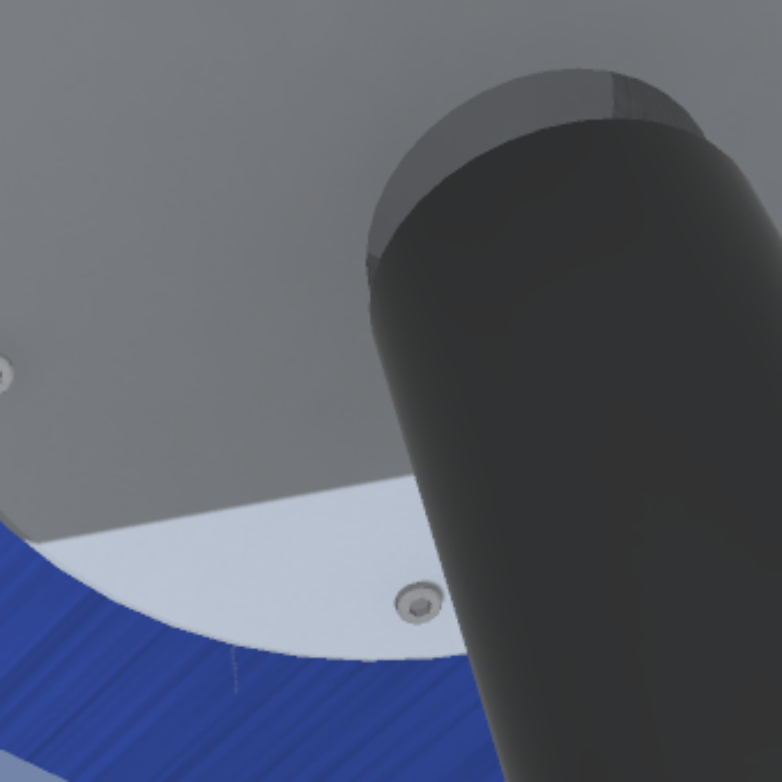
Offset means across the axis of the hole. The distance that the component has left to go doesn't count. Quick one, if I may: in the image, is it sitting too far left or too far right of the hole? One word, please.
left
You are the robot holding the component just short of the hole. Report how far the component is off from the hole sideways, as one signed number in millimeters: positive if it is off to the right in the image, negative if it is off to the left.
-4 mm
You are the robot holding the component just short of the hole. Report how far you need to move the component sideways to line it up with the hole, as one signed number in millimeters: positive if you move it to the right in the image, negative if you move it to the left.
+4 mm
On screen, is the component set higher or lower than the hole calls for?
higher
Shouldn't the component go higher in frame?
No
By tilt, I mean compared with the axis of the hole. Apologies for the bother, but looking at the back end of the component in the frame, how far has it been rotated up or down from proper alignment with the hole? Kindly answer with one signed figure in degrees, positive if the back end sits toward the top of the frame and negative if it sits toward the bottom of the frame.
-12.0°
